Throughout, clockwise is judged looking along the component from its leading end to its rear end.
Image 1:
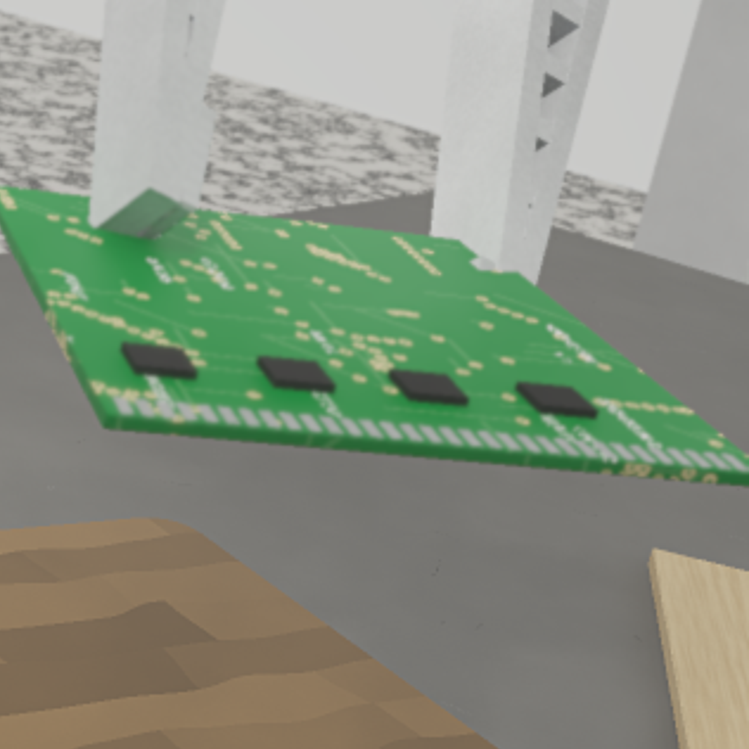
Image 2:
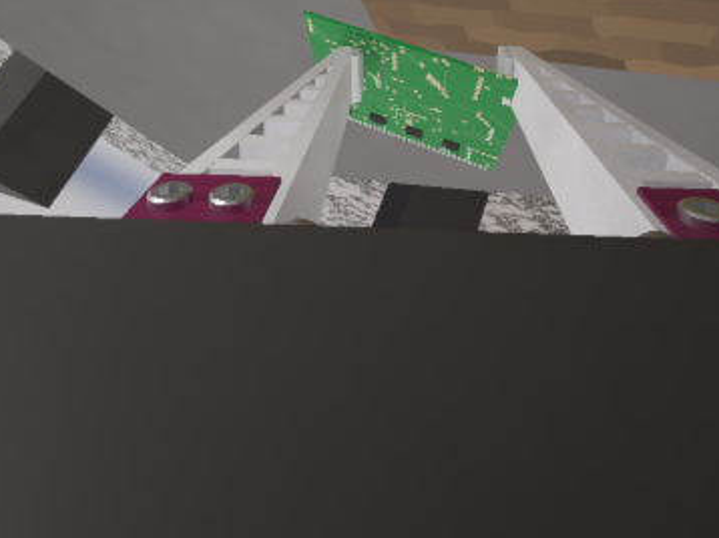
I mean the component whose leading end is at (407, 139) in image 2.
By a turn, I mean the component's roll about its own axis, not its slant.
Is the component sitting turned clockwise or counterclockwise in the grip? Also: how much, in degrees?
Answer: Counterclockwise, 20°
